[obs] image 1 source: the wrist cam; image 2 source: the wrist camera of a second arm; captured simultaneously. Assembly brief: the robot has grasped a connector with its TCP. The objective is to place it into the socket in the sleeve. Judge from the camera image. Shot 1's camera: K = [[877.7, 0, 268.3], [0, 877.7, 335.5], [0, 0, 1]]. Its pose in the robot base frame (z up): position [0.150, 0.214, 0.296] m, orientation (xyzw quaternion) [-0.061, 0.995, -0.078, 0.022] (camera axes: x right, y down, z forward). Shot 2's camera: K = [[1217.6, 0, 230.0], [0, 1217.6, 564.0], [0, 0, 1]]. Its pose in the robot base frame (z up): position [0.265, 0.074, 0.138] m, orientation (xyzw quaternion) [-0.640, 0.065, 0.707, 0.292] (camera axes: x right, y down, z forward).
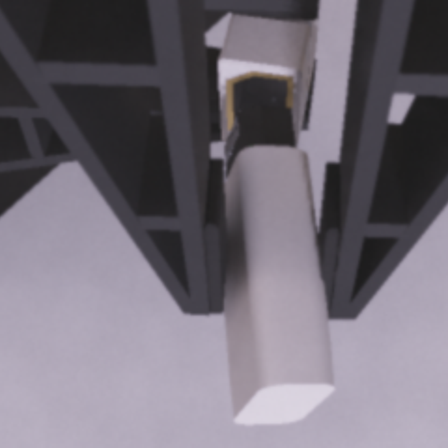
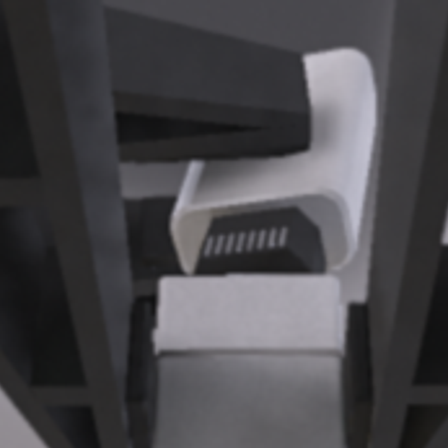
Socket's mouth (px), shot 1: (259, 110)
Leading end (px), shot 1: (254, 130)
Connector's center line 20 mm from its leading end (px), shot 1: (266, 248)
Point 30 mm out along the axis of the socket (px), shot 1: (223, 270)
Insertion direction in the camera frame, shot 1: [0.16, -0.87, 0.46]
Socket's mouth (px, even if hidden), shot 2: (249, 313)
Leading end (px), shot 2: (250, 283)
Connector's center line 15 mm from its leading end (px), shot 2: (269, 211)
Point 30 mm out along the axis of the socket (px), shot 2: (248, 116)
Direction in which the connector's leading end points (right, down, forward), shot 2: [-0.16, 0.73, -0.67]
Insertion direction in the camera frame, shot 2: [-0.01, 0.88, -0.47]
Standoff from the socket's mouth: 4.1 mm
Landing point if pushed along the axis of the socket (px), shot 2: (250, 313)
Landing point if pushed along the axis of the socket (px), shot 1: (259, 110)

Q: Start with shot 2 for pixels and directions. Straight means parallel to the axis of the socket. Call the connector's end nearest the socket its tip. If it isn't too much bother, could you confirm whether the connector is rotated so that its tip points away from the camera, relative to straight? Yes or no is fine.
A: No

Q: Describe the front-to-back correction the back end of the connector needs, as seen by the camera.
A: Leaning toward the camera

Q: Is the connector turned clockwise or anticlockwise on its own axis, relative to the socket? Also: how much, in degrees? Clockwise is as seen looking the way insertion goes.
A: Clockwise, 14°

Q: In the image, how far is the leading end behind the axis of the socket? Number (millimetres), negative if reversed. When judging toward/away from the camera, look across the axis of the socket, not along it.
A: 0.0

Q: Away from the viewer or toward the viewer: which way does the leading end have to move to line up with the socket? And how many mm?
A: 0.0 mm

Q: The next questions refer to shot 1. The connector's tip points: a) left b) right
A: a

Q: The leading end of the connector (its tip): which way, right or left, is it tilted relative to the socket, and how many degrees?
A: Left, 16°

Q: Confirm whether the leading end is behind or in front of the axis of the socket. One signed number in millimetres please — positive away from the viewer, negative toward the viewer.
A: +0.2
